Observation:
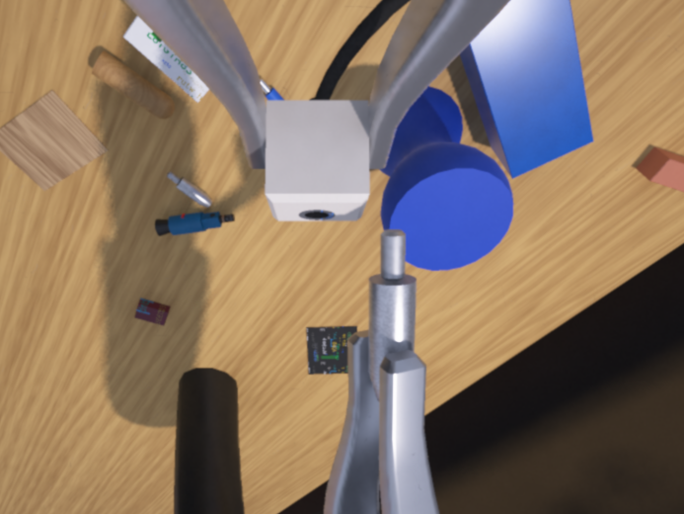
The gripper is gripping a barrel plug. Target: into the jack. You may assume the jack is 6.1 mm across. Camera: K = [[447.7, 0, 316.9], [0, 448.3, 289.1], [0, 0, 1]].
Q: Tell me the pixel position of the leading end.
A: [393, 230]
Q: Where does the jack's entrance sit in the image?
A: [316, 215]
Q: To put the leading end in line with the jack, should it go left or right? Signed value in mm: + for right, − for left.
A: -18
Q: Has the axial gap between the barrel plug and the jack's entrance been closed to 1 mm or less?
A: No
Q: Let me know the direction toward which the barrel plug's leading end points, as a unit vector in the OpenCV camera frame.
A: [-0.03, -0.96, -0.29]
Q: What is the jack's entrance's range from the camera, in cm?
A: 11.2 cm
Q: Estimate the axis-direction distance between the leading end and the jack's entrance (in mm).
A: 7
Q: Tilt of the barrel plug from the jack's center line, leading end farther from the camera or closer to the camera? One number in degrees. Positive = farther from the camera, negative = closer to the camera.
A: -23.6
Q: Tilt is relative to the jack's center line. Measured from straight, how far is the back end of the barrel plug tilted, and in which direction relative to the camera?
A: 23.6°, away from the camera
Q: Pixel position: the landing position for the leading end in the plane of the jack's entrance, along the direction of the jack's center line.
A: [392, 200]
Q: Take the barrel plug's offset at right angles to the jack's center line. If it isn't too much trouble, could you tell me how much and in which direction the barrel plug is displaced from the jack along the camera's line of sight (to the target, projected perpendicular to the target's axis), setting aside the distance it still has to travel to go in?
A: 10 mm toward the camera
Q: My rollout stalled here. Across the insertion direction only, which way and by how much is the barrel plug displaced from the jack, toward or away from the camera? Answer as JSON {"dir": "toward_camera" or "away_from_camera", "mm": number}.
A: {"dir": "toward_camera", "mm": 10}
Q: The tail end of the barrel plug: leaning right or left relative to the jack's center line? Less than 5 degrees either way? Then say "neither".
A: neither
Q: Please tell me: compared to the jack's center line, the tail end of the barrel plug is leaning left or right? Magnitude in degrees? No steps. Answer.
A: 0.1 degrees right
